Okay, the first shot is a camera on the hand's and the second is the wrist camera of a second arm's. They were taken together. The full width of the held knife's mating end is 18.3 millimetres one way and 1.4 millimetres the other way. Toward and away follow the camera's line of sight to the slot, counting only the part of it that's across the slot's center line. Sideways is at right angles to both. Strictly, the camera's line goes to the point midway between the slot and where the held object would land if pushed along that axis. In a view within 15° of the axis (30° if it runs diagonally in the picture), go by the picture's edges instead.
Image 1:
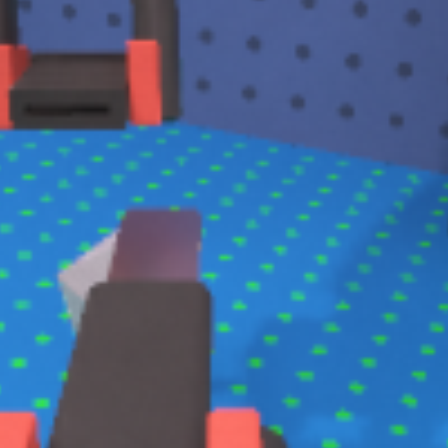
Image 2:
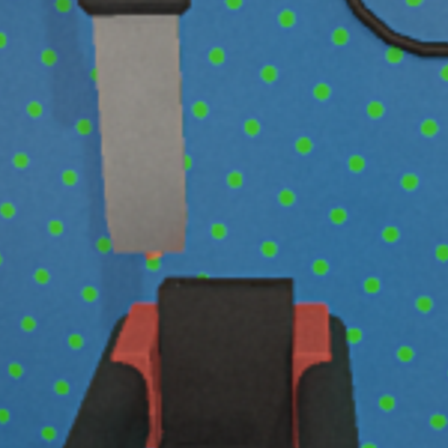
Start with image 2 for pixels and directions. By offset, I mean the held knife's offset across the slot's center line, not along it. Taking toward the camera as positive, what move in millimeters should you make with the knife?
27.0 mm

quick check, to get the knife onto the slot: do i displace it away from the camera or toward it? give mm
toward the camera, 27.0 mm

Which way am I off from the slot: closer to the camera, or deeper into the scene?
Deeper into the scene.

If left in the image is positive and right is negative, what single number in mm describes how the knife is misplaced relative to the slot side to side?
+16.2 mm

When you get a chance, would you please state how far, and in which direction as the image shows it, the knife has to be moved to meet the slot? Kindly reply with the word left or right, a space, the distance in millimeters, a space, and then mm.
right 16.2 mm

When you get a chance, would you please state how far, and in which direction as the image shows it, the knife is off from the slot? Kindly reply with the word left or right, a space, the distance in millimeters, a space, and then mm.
left 16.2 mm
